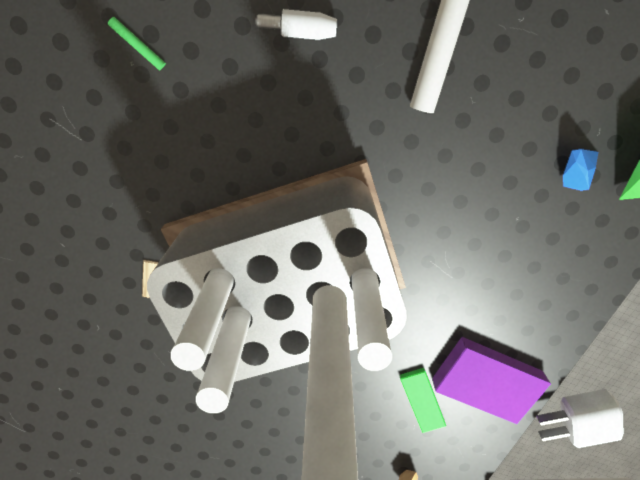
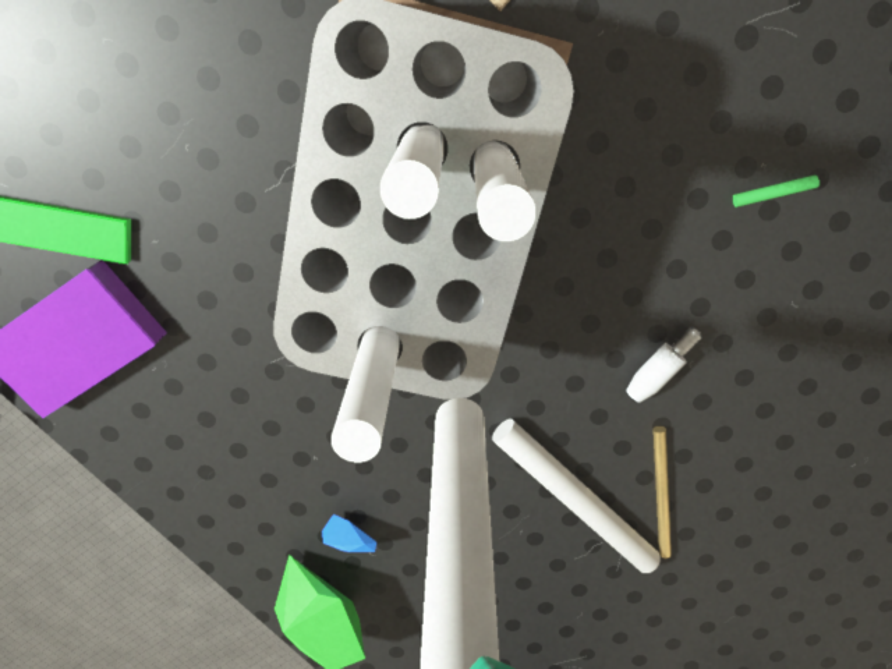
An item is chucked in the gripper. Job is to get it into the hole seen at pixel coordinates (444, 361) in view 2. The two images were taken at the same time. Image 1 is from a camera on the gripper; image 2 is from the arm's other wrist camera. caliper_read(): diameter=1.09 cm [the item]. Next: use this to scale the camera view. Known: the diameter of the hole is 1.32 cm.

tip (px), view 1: [329, 298]
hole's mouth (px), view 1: [351, 242]
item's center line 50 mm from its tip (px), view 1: [329, 411]
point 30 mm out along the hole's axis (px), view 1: [354, 277]
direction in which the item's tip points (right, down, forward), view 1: [0.00, -0.41, 0.91]
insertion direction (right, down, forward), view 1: [0.00, -0.41, 0.91]
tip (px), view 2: [460, 416]
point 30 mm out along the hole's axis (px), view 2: [441, 413]
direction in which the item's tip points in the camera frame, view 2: [0.00, -0.41, 0.91]
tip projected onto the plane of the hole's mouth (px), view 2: [460, 338]
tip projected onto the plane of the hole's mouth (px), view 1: [329, 242]

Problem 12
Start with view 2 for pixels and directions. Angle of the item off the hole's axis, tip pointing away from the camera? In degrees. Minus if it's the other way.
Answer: 0

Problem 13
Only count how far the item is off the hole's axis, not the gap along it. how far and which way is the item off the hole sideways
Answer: 4.4 mm right

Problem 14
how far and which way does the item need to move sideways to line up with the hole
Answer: 4.4 mm left

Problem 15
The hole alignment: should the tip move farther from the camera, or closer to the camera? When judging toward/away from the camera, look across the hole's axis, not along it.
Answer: farther

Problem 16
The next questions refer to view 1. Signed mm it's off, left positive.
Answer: 8.5 mm

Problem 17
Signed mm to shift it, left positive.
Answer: -8.5 mm

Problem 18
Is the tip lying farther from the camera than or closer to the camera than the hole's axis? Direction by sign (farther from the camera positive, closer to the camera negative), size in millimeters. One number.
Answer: -0.5
